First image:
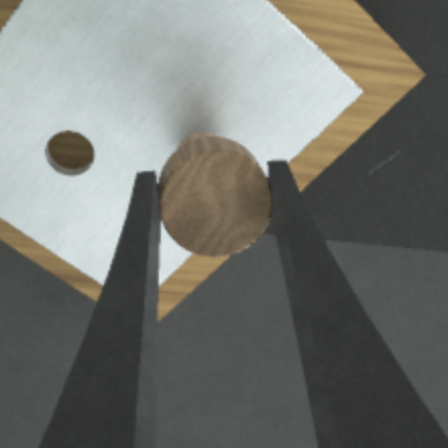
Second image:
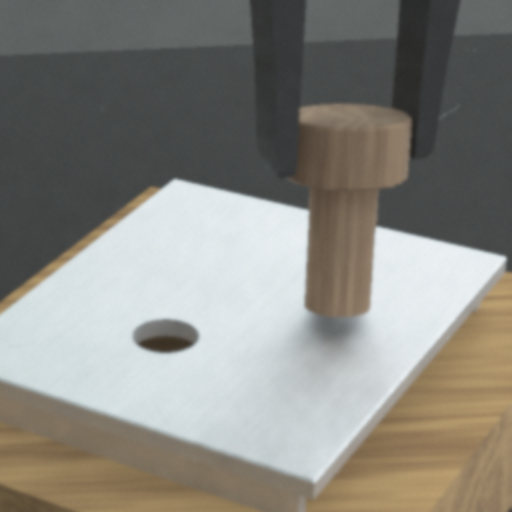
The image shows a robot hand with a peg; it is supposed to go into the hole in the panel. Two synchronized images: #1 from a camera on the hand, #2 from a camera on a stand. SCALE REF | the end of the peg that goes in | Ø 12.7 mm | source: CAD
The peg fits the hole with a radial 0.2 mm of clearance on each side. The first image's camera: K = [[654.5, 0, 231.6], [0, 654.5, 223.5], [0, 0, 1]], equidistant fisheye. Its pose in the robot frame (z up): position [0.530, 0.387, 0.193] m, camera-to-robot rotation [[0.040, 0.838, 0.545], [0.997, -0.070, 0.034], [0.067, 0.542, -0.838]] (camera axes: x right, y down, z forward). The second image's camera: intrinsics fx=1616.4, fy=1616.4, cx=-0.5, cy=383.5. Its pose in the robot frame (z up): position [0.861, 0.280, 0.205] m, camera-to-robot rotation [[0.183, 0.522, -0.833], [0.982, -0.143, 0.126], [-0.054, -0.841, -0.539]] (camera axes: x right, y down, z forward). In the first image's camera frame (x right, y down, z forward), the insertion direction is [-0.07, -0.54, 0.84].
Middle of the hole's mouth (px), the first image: [69, 153]
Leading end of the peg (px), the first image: [201, 155]
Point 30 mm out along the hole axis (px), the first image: [49, 216]
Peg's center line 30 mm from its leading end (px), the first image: [213, 193]
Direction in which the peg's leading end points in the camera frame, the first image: [-0.13, -0.36, 0.92]
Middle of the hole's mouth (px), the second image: [165, 335]
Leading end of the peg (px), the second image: [337, 306]
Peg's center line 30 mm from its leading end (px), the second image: [345, 154]
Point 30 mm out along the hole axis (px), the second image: [166, 195]
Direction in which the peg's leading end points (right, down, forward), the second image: [0.02, 0.93, 0.36]
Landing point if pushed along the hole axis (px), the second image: [336, 317]
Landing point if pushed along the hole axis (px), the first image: [201, 151]
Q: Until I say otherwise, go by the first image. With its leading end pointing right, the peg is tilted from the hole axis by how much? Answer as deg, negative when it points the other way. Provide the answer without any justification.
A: -1
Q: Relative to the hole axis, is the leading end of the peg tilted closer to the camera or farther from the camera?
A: Farther
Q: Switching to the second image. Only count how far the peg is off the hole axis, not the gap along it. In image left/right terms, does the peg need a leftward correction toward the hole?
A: Yes
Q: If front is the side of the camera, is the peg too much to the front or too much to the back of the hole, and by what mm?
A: Too much to the back, 8.8 mm.
